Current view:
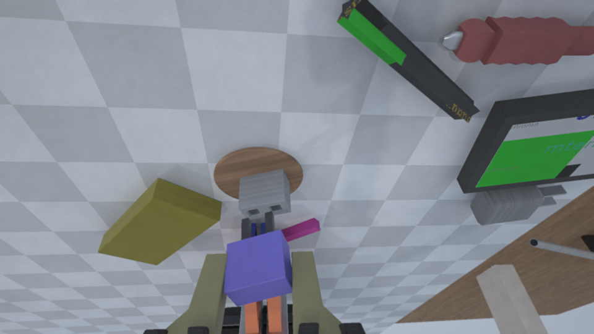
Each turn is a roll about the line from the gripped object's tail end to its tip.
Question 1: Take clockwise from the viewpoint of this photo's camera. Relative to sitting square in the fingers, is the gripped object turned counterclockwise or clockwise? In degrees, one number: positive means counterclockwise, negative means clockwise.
15.5
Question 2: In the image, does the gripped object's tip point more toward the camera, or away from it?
Away
